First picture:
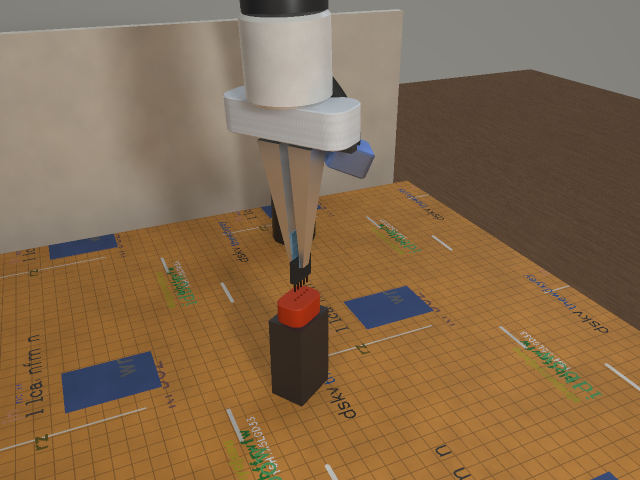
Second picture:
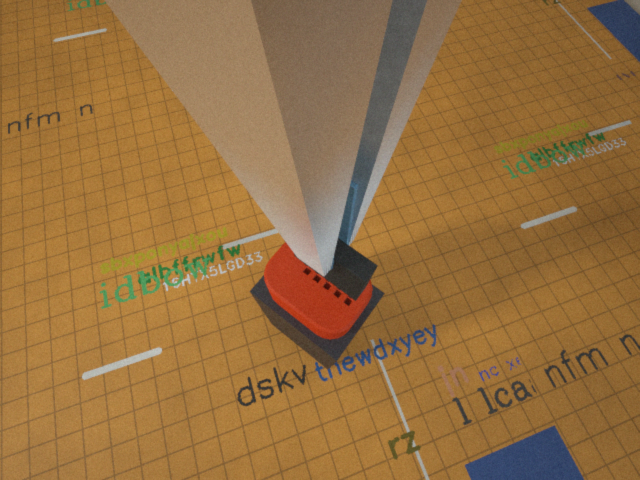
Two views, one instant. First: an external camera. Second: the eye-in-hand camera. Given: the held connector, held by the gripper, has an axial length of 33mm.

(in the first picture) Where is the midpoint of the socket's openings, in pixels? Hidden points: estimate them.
[301, 294]
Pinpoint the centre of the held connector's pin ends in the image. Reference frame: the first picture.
[301, 286]
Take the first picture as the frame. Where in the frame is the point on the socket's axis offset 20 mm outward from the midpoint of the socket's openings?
[300, 276]
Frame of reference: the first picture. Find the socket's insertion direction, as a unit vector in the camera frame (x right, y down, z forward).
[0.00, 0.89, 0.46]
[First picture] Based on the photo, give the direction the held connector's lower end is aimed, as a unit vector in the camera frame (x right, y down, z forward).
[0.00, 0.89, 0.46]
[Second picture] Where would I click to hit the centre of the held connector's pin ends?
[328, 279]
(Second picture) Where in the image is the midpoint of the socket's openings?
[327, 285]
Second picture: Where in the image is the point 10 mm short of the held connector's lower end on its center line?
[329, 271]
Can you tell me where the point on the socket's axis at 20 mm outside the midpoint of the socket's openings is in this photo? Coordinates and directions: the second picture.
[329, 270]
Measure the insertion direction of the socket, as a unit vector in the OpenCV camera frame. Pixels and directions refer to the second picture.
[-0.01, 0.38, 0.93]
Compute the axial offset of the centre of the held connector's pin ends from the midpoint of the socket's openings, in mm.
8.9 mm
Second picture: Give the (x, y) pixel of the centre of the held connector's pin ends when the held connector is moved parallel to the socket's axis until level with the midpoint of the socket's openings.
[327, 286]
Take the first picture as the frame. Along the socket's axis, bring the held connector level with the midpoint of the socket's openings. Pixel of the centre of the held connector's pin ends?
[301, 294]
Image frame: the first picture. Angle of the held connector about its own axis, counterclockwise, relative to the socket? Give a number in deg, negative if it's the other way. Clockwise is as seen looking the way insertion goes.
0.0
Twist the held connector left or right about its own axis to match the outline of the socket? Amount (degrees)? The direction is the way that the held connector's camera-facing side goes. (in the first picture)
0.0°
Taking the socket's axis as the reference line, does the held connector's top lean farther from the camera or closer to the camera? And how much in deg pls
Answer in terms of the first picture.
0.0°
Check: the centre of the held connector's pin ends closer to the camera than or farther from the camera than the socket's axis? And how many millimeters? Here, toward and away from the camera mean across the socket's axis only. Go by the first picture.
0.0 mm
